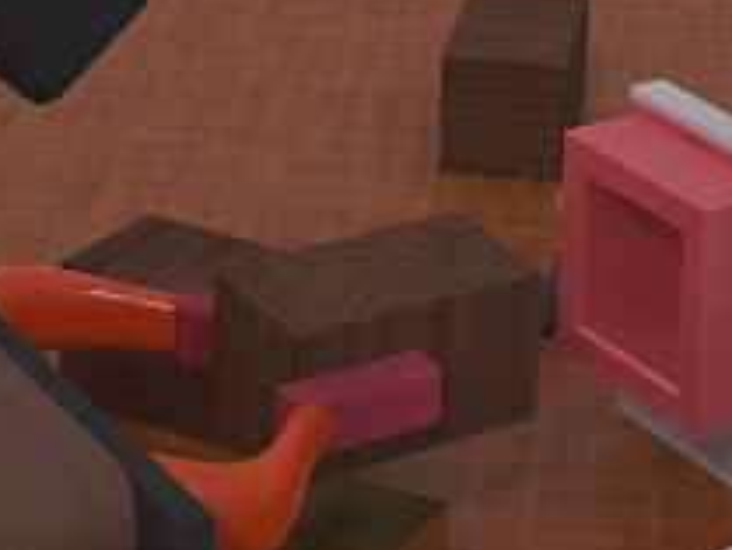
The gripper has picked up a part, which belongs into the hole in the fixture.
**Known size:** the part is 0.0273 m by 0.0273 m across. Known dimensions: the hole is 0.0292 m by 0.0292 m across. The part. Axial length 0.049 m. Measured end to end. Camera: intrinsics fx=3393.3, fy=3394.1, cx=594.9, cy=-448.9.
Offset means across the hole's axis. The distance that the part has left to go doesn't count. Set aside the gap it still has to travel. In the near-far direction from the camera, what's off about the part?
It's too far from the camera.
